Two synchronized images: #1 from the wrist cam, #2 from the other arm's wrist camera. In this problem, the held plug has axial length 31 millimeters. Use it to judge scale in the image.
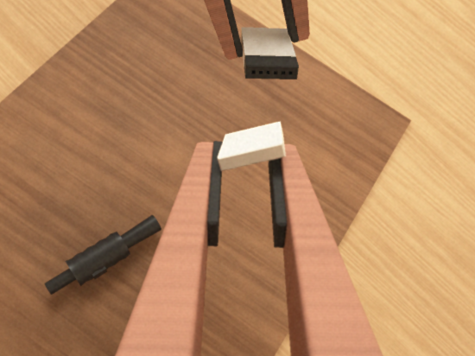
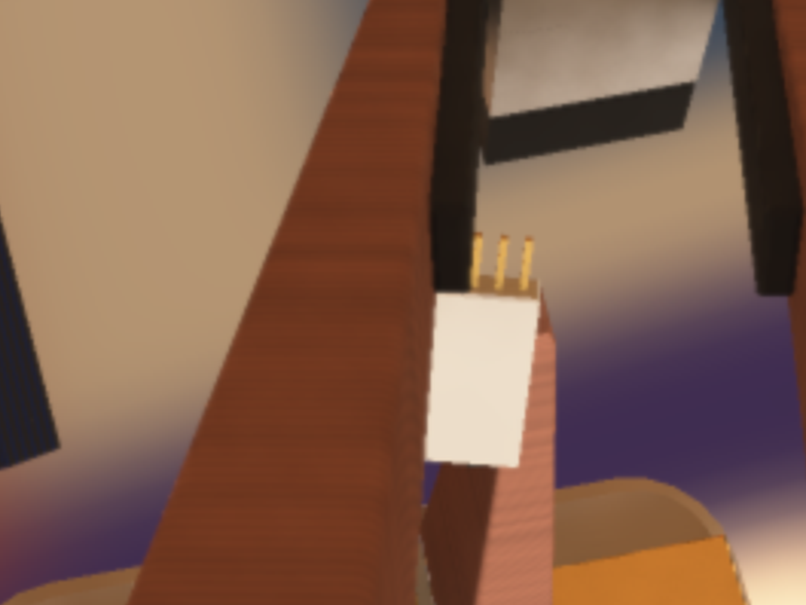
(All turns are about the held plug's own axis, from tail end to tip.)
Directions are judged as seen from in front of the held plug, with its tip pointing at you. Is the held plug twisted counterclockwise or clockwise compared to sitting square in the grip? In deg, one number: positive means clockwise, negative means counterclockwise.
16
